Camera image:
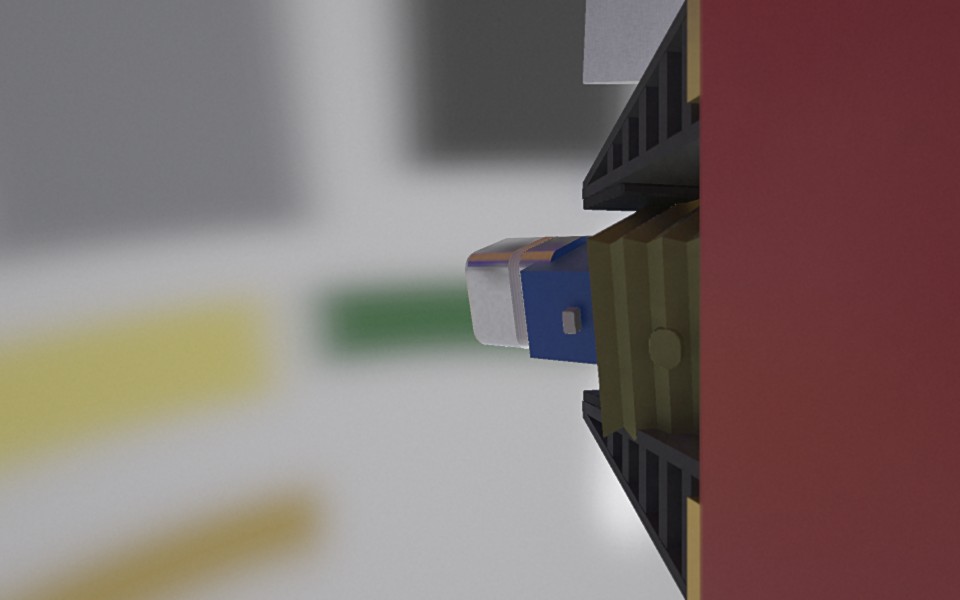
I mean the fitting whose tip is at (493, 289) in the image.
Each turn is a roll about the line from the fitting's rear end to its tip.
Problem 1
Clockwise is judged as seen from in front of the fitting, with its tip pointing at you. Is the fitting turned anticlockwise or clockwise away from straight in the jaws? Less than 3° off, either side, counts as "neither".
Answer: Clockwise
